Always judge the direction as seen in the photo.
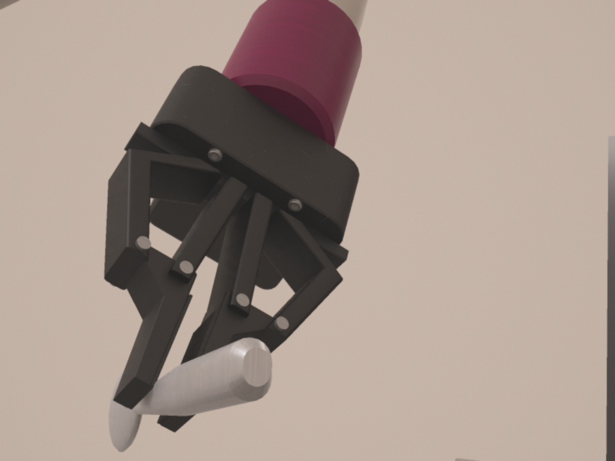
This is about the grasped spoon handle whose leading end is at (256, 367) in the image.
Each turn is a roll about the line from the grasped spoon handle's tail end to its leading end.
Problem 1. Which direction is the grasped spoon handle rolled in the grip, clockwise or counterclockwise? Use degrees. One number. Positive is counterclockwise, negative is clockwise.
23.8
